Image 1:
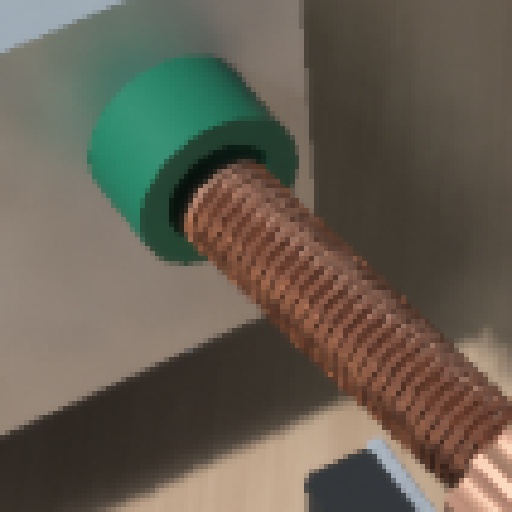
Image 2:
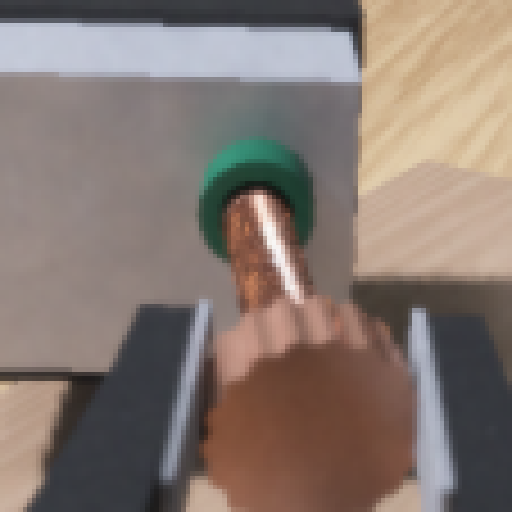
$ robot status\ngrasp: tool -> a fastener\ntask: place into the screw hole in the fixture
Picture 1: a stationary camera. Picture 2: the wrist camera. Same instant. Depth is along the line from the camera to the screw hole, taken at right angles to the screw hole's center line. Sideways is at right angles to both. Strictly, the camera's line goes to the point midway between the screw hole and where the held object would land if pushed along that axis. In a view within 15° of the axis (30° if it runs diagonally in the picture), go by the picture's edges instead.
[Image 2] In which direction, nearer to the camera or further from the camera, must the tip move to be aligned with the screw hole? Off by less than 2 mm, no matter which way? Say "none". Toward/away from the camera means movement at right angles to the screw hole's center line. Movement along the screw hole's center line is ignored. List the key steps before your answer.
Image 2: tip at [256, 222], screw hole at [256, 216]
Image 1: tip at [224, 202], screw hole at [219, 191]
Let g be the gap along the axis, d the offset away from image 2's camera, and s the offset to the right in image 2
s ≈ 0.0 mm
In image 2 it looks 0.9 mm out along the axis: 0.37 g + 0.93 d = 0.9
In image 1 it looks 1.0 mm out along the axis: 0.77 g + 0.58 d + 0.27 s = 1.0
Solving: g = 0.8 mm, d = 0.6 mm
Answer: none
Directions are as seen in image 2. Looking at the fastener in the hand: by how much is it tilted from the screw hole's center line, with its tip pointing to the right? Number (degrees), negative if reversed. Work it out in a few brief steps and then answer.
Tip at [256, 222]
50 mm back along its center line: [310, 419]
If it were straight, that would be at [248, 397]
The difference has a component of 62.2 px to the right
At about 9.29 px/mm, that's 62.2 / 9.29 = 6.7 mm
Its rear end leans asin(6.7 / 50) = 8° that way, so its tip points to the left
Answer: -8
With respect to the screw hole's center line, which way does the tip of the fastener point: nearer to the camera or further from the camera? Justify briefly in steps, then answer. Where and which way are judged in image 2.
Tip at [256, 222]
50 mm back along its center line: [310, 419]
If it were straight, that would be at [248, 397]
The difference has a component of 22.3 px further from the camera
At about 8.34 px/mm, that's 22.3 / 8.34 = 2.7 mm
Its rear end leans asin(2.7 / 50) = 3° that way, so its tip points nearer to the camera
Answer: Nearer
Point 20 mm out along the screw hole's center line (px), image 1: [328, 323]
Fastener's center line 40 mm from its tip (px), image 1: [500, 464]
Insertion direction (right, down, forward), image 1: [-0.49, -0.57, 0.65]
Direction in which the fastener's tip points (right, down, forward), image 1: [-0.61, -0.56, 0.56]
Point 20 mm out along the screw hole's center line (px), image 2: [254, 272]
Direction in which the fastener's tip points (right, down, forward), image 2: [-0.17, -0.31, 0.94]
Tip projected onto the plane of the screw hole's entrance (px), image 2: [256, 220]
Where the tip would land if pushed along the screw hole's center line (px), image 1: [220, 197]
